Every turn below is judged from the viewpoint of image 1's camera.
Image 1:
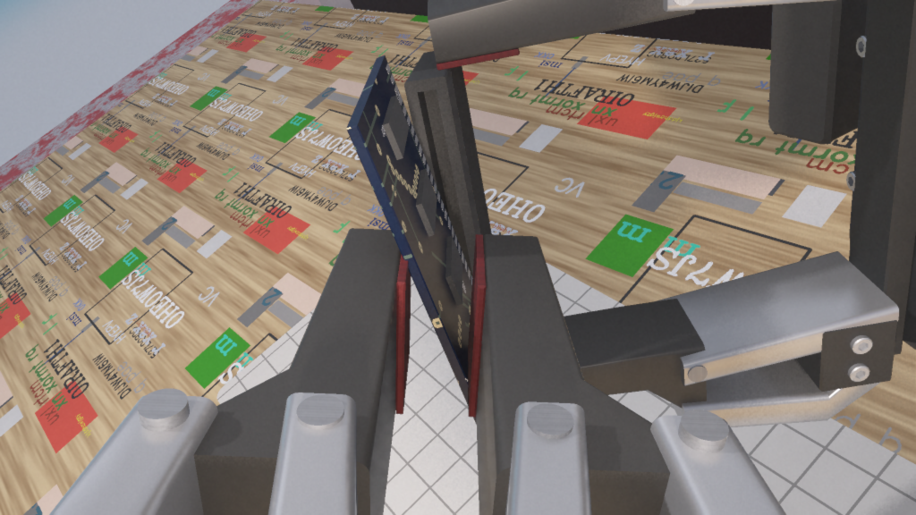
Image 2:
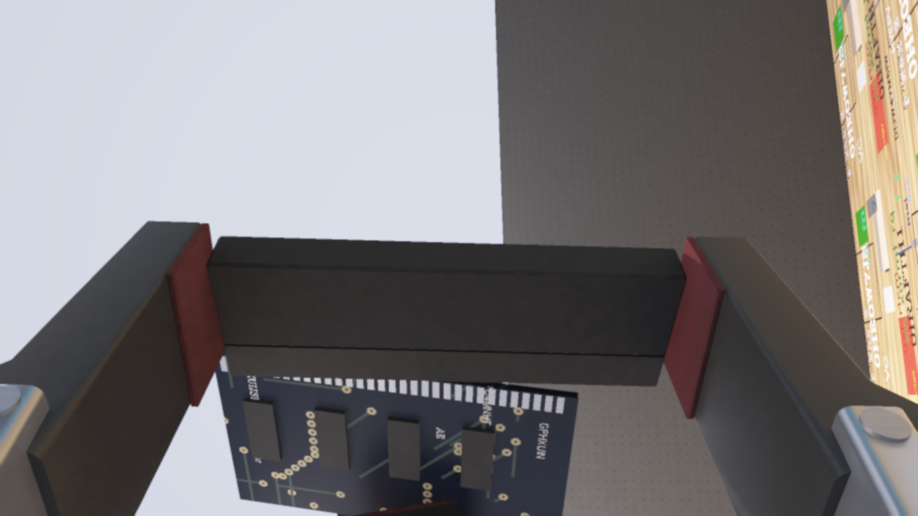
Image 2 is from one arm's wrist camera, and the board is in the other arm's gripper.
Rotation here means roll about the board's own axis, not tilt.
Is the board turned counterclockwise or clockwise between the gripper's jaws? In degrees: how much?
Counterclockwise, 22°

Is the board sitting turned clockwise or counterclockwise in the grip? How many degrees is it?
Counterclockwise, 22°

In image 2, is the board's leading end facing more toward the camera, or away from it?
Toward
